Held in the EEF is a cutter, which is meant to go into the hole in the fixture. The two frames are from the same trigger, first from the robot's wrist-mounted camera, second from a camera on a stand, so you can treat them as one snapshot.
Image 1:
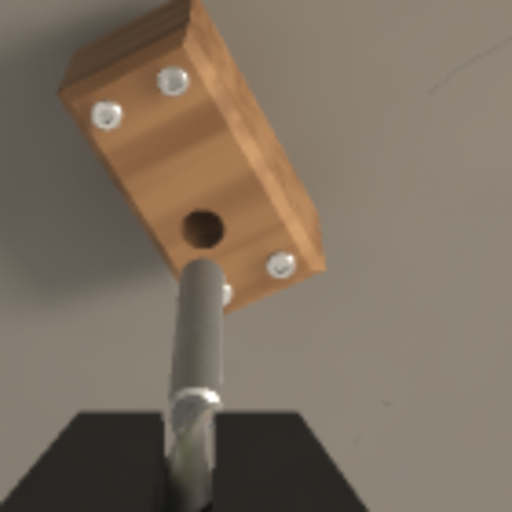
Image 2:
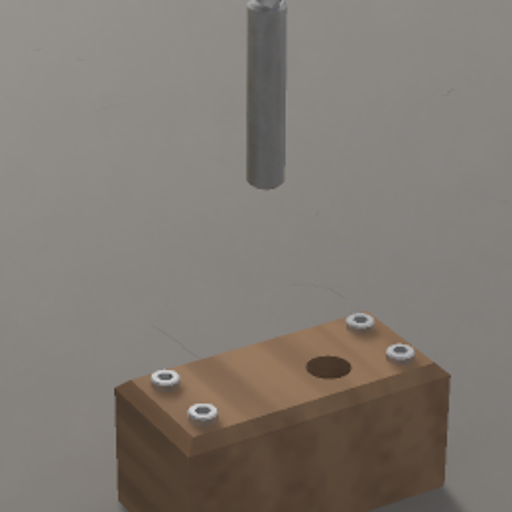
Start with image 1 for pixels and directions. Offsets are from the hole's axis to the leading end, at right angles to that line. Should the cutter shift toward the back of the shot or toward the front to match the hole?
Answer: Toward the back
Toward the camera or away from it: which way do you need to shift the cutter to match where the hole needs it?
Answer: Away
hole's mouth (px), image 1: (202, 229)
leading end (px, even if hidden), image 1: (202, 275)
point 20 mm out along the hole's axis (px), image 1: (198, 298)
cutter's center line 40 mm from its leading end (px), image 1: (189, 500)
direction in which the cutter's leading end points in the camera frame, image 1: [0.00, -0.46, 0.89]
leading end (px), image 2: (265, 182)
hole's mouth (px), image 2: (328, 367)
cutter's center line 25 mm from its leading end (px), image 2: (266, 16)
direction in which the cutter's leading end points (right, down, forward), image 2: [-0.04, 0.85, 0.52]
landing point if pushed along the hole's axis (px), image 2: (264, 365)
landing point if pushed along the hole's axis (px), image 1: (208, 173)
